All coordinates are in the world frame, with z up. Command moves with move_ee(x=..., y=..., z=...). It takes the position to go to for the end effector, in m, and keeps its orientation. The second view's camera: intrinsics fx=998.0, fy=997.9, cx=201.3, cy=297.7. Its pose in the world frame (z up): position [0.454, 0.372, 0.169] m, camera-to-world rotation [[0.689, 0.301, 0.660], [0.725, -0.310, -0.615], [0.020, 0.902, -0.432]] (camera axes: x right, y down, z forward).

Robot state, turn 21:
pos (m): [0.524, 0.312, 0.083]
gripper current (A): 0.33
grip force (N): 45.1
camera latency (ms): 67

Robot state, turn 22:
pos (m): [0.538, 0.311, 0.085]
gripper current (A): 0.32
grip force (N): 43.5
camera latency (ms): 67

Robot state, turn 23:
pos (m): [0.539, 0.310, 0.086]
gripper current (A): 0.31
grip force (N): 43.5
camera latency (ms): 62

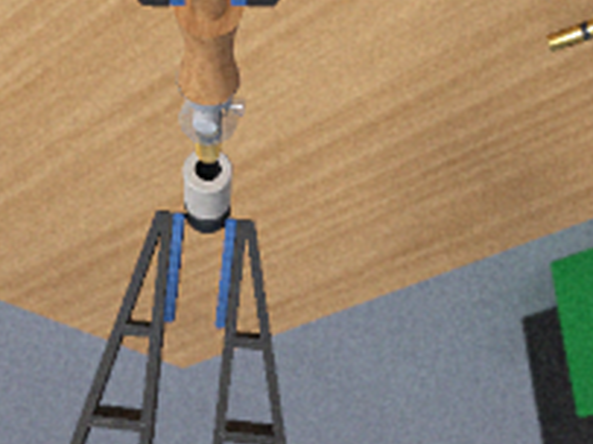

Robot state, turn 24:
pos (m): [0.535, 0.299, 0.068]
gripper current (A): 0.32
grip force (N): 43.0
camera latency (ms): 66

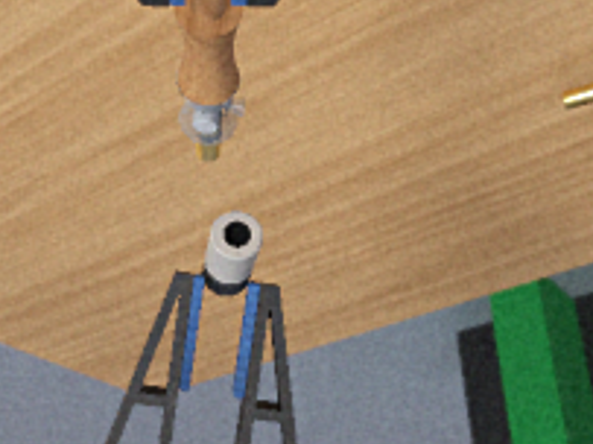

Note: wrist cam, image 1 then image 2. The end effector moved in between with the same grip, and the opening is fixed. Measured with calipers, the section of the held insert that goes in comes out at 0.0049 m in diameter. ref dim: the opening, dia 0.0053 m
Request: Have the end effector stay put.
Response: move_ee(x=0.535, y=0.299, z=0.068)

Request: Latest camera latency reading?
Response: 66 ms
